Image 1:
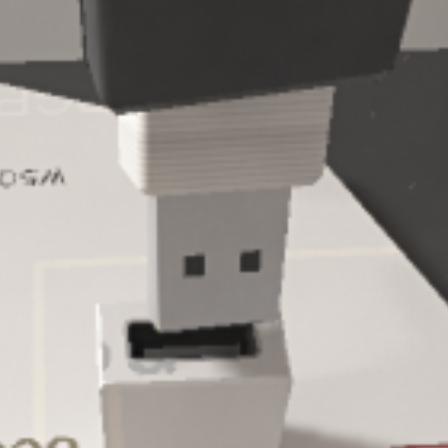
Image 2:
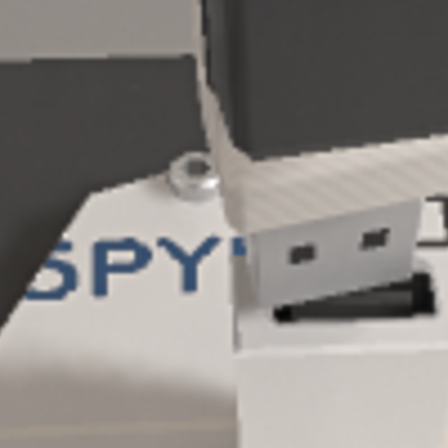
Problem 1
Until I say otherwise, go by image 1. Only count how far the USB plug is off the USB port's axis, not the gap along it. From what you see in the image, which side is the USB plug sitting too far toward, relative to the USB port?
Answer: The right
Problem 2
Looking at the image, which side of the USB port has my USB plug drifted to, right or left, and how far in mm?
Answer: Right, 1.9 mm
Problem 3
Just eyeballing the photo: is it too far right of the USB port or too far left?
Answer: It's too far right.
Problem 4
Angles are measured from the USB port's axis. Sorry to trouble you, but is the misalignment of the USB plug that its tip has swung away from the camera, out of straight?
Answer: No
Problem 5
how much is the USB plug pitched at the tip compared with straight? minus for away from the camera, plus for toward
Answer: +21.0°
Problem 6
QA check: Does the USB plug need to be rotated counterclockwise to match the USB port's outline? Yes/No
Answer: No
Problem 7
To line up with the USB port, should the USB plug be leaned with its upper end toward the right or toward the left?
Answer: Its upper end should be leaned toward the right.
